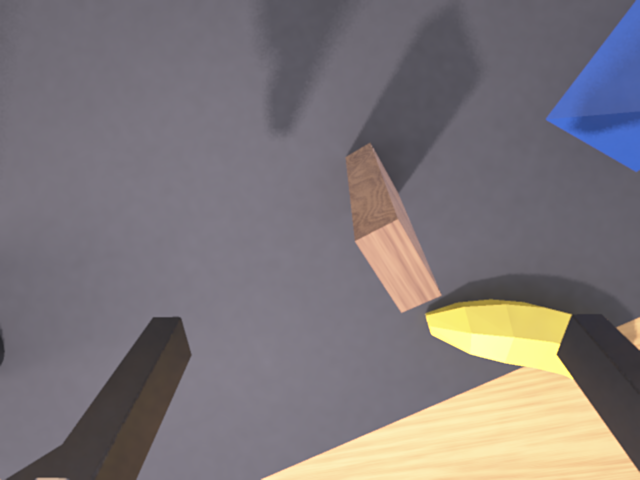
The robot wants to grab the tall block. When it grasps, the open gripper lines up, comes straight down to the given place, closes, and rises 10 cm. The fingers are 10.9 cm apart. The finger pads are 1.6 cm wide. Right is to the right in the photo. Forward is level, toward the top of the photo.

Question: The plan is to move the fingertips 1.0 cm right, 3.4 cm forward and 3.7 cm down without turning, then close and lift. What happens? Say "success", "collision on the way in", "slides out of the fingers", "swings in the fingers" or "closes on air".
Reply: success

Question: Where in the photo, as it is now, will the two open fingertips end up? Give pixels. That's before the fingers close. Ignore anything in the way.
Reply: [235, 184] and [564, 177]
